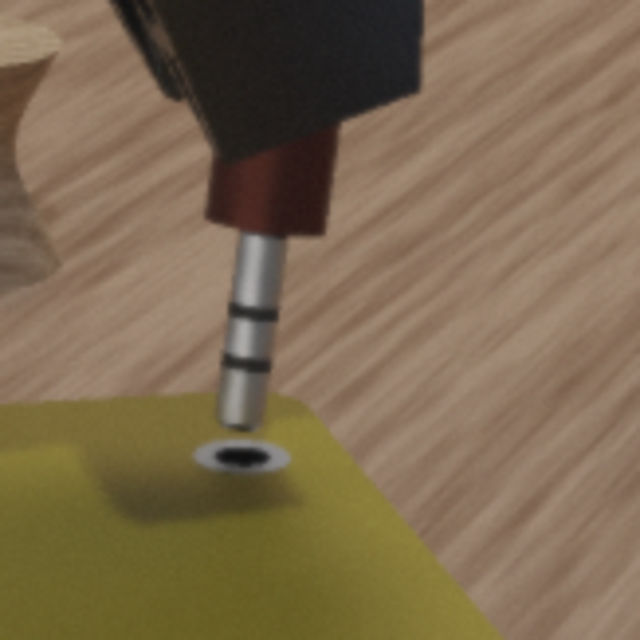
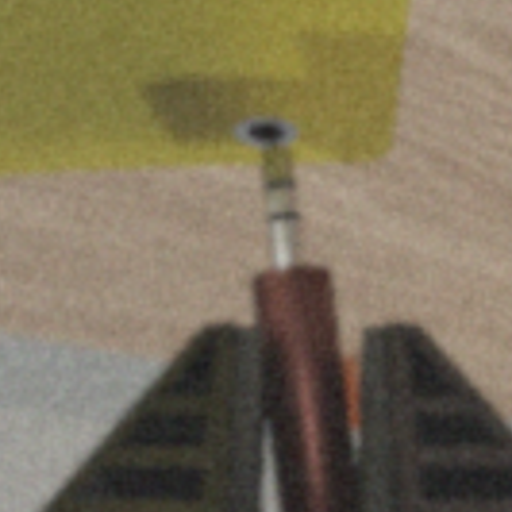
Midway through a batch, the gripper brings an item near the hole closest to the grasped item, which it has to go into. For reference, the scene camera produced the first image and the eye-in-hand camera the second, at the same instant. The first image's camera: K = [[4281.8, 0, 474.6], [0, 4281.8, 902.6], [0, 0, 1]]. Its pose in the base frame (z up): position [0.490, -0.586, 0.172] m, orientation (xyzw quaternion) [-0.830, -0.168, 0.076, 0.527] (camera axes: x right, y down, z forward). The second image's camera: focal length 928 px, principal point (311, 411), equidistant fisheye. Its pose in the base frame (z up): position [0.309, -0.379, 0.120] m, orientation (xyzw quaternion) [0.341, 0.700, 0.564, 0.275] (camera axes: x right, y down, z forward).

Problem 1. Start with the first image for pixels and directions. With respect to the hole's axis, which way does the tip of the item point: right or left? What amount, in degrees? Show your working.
Tip at (237, 427)
10 mm back along its center line: (257, 284)
If it were straight, that would be at (242, 288)
The difference has a component of 15.2 px right
At about 14.71 px/mm, that's 15.2 / 14.71 = 1.0 mm
Its back end leans asin(1.0 / 10) = 6° that way, so its tip points left
Answer: 6° left
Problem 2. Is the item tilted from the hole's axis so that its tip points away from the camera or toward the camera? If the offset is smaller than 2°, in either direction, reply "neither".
Toward
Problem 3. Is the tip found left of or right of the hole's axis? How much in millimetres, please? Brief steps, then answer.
Tip at (237, 427), hole at (242, 457)
Gap along the axis ≈ 1.8 mm
Pushed straight in, it lands at (237, 452)
Its miss has a component of 5.1 px left
Scale that way ≈ 14.52 px/mm
Offset = 5.1 / 14.52 = 0.4 mm
Answer: 0.4 mm left
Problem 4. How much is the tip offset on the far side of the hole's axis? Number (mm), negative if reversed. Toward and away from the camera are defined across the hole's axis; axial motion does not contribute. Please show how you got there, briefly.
The first image: tip at (237, 427), hole at (242, 457)
The second image: tip at (274, 146), hole at (265, 132)
Let g be the gap along the axis, d the offset away from the first image's camera, and s the offset to the right in the first image
s ≈ -0.4 mm
In the first image it looks 2.0 mm out along the axis: 0.94 g + 0.34 d = 2.0
In the second image it looks 1.0 mm across the axis (right is positive): 0.98 d - 0.2 s = 1.0
Solving: g = 1.8 mm, d = 0.9 mm
Answer: 0.9
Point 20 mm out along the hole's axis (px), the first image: (250, 174)
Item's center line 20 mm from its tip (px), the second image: (298, 333)
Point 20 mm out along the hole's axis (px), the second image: (262, 310)
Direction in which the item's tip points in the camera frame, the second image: [-0.12, -0.99, 0.07]
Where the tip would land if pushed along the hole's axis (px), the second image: (275, 131)
